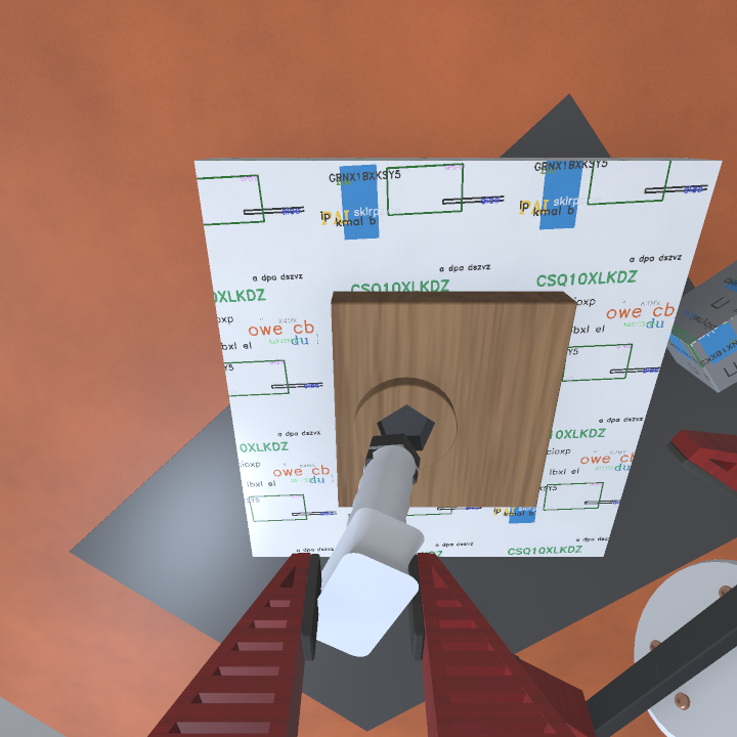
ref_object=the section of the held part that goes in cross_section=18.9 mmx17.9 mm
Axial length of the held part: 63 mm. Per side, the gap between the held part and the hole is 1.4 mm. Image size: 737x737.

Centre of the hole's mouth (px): (405, 430)
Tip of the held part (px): (393, 451)
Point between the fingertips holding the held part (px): (363, 566)
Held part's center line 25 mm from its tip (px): (381, 500)
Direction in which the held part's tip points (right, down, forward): [0.19, -0.47, 0.86]
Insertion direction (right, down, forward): [0.00, -0.44, 0.90]
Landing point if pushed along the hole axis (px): (392, 434)
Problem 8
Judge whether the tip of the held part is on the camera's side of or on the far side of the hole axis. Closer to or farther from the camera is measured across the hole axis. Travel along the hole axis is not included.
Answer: Far side
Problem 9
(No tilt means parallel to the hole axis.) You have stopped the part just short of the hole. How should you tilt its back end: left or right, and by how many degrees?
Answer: Right, 11°
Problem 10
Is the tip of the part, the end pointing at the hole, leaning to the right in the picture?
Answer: Yes
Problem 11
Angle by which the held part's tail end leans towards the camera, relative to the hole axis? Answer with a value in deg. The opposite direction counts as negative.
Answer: -1
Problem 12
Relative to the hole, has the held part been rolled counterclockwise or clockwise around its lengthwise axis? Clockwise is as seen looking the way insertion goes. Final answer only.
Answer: Clockwise
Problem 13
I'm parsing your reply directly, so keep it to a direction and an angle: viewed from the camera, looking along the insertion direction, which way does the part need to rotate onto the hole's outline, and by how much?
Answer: counterclockwise 22°
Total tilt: 11 degrees
